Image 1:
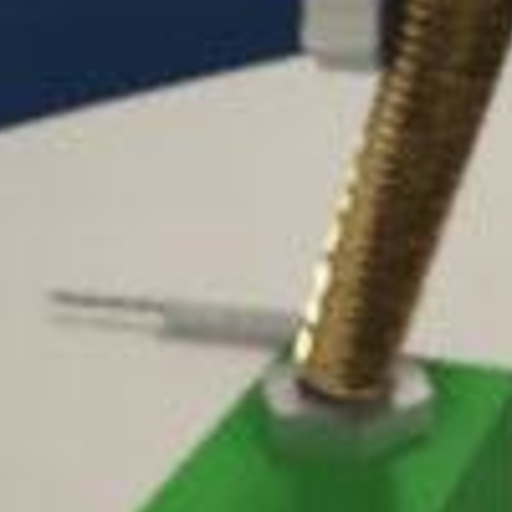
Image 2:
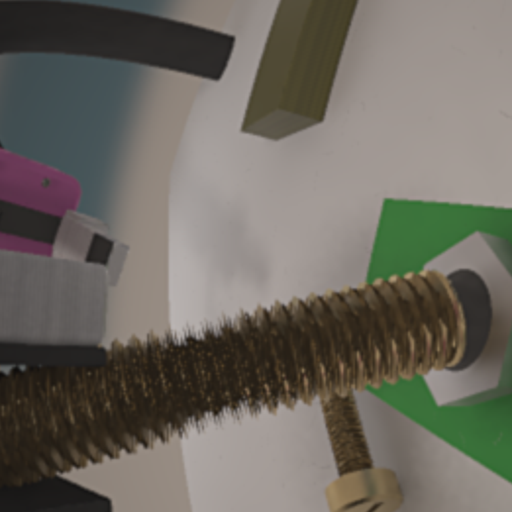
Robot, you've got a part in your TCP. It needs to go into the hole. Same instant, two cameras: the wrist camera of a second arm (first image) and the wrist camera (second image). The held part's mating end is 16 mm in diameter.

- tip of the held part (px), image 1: [345, 366]
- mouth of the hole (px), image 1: [345, 382]
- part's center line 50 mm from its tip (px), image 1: [431, 103]
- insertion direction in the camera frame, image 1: [-0.01, 0.83, 0.55]
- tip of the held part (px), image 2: [443, 317]
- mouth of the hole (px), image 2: [457, 319]
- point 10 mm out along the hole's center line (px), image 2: [405, 312]
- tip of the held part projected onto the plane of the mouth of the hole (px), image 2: [457, 319]
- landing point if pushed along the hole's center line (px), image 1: [345, 382]
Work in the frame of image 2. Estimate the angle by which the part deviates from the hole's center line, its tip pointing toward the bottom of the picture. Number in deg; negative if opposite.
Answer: -19
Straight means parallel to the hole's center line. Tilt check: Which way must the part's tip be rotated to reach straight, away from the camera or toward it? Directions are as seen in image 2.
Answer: The tip must be rotated 10° away from the camera.
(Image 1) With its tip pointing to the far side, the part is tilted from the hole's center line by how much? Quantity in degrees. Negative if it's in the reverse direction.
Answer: 15
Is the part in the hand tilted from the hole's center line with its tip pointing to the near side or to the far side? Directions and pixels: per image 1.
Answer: far side
